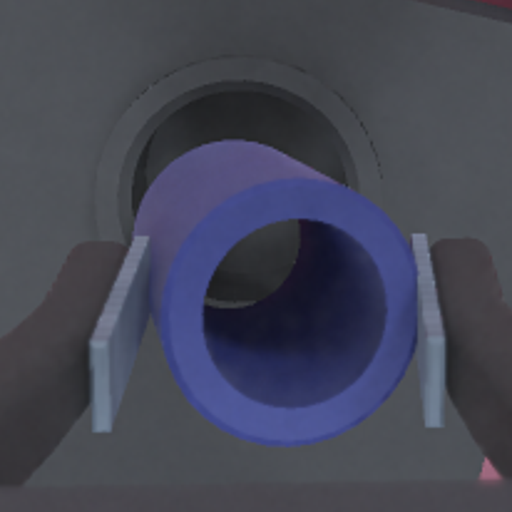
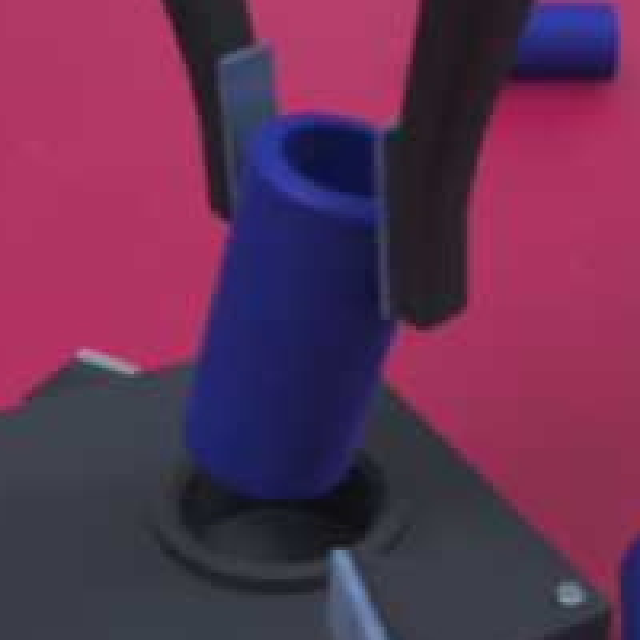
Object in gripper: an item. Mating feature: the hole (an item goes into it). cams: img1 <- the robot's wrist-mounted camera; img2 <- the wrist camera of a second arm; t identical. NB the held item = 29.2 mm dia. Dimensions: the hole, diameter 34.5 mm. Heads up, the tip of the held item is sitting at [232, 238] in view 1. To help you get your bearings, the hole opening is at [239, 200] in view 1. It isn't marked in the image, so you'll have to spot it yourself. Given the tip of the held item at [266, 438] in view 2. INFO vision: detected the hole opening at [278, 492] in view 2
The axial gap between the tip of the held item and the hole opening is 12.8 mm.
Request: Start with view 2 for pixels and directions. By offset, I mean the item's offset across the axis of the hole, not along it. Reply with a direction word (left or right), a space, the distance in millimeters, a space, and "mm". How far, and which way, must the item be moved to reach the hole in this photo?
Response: right 2.1 mm
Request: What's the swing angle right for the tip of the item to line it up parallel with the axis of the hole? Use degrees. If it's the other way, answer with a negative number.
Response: 13
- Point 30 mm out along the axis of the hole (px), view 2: [278, 346]
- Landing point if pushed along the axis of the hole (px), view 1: [238, 216]
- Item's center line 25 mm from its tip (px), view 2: [301, 320]
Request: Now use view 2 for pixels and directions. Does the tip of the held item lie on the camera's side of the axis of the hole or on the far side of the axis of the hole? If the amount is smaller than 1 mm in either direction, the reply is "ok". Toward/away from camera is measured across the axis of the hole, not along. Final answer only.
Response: Camera's side
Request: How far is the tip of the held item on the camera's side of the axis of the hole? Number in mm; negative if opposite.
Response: 1.6
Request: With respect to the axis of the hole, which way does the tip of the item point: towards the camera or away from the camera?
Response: Away
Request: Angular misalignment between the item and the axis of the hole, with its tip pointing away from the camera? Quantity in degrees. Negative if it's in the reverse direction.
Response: 5
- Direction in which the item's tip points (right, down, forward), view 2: [-0.18, 0.80, 0.57]
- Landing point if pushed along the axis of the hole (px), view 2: [266, 498]
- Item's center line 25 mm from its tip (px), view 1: [256, 267]
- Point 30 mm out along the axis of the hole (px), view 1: [222, 254]
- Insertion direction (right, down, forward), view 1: [-0.03, -0.07, 1.00]
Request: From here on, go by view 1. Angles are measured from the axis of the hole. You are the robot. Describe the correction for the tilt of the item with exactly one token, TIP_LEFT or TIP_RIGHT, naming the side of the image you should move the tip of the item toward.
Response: TIP_RIGHT
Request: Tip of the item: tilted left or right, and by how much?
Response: Left by 12°
